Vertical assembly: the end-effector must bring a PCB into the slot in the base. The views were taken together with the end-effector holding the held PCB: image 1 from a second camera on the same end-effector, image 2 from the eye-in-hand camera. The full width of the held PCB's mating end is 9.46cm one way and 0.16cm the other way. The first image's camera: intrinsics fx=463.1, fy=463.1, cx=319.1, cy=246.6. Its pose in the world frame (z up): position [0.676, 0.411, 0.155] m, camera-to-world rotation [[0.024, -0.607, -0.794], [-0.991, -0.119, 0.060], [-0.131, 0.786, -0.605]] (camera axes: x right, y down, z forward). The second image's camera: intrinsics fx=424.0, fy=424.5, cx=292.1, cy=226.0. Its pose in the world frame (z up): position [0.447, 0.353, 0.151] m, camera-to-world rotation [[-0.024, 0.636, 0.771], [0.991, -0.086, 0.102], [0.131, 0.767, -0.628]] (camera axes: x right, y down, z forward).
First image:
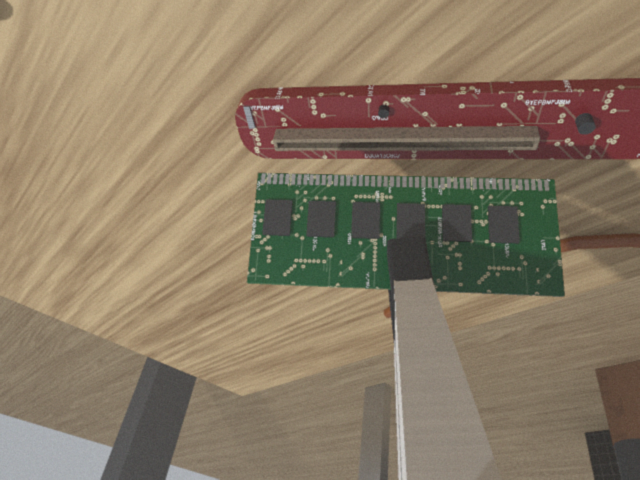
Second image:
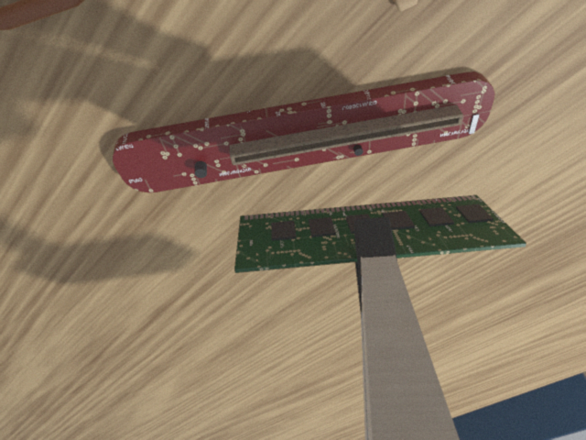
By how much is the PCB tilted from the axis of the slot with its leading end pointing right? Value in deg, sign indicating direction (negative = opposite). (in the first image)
-1

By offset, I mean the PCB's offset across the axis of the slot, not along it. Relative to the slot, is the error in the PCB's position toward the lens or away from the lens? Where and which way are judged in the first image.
Toward the lens

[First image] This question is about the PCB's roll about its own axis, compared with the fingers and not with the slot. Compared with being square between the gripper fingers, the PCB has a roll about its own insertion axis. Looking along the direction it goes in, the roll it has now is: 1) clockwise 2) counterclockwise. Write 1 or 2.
1

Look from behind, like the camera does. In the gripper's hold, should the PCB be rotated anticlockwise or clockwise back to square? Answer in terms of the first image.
It should be rotated anticlockwise by 4 degrees.

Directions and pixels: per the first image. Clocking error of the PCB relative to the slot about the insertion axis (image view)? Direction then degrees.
CW 5 deg

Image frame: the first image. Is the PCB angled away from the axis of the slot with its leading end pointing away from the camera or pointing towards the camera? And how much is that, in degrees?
22 degrees towards
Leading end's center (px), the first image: [402, 176]
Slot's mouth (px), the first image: [399, 145]
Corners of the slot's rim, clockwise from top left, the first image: [280, 143], [531, 141], [529, 147], [281, 148]
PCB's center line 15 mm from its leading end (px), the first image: [401, 220]
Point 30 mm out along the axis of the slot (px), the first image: [397, 202]
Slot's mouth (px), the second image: [346, 140]
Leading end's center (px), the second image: [358, 206]
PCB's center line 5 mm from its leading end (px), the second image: [361, 212]
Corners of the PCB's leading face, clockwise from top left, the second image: [246, 214], [470, 195], [470, 198], [246, 218]
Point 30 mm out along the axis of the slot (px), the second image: [363, 191]
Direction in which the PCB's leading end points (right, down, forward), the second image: [-0.06, -0.49, 0.87]
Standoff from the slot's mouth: 28.2 mm
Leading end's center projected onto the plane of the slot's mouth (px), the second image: [344, 159]
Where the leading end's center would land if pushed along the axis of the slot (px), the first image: [403, 122]

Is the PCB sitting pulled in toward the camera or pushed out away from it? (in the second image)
Pushed out away from the camera, 9.9 mm.
